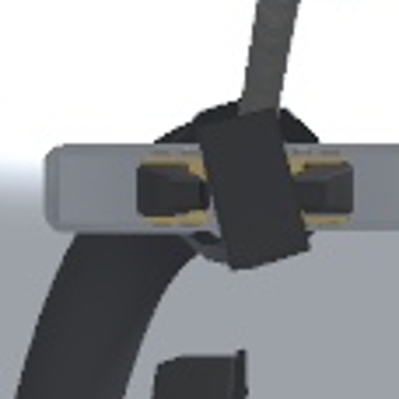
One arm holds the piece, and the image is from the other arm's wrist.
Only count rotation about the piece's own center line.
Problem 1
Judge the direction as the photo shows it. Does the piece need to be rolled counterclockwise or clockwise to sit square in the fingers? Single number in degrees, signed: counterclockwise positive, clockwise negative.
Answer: -14
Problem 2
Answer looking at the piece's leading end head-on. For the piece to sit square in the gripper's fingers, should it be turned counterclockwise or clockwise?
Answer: Clockwise
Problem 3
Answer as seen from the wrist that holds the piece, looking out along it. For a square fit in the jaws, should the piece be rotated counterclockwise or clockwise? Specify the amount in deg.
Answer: Counterclockwise, 14 degrees
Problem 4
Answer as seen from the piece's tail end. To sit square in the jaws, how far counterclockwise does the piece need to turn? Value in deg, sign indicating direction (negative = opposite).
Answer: 14
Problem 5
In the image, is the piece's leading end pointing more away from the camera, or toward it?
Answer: Toward
